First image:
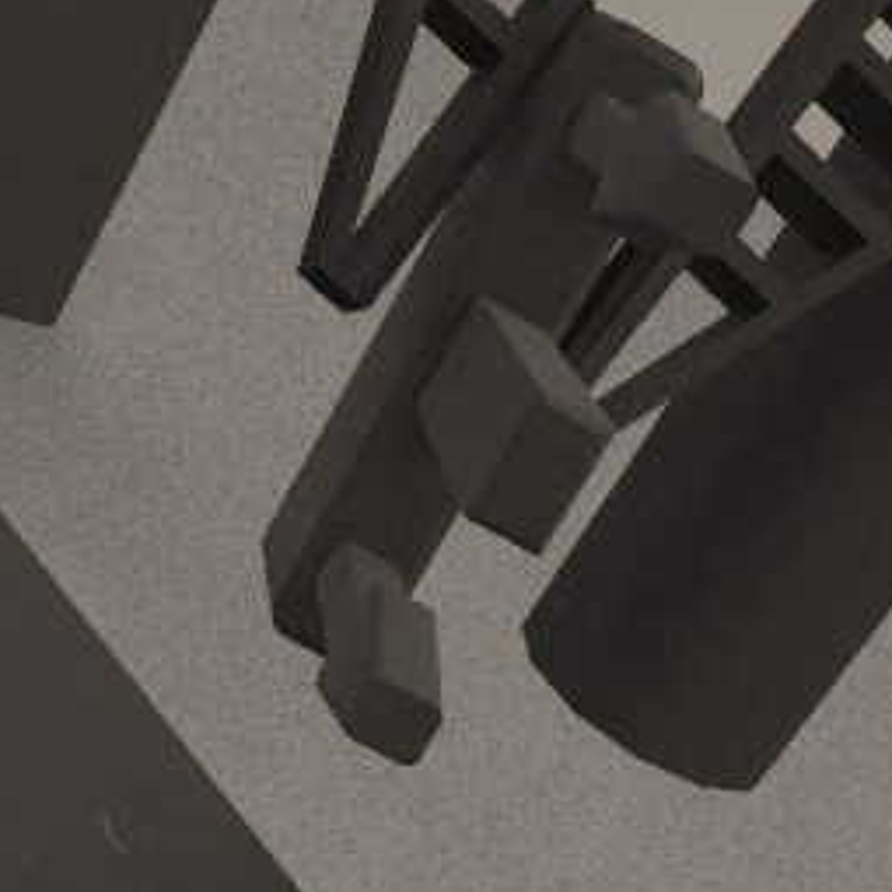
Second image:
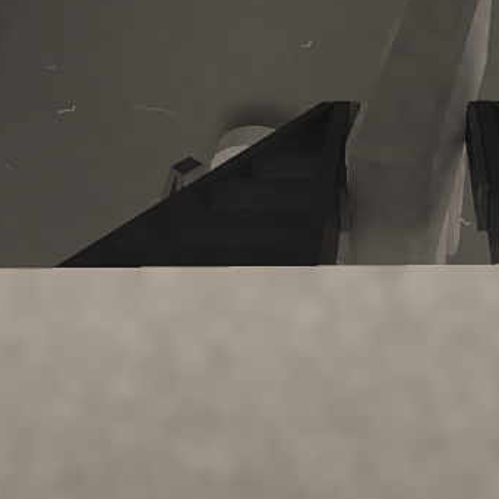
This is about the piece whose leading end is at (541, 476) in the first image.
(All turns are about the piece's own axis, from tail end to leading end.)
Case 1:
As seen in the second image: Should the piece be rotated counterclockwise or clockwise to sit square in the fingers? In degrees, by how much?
Counterclockwise, 12 degrees
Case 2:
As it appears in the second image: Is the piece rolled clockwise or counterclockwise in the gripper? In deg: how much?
Clockwise, 12 degrees
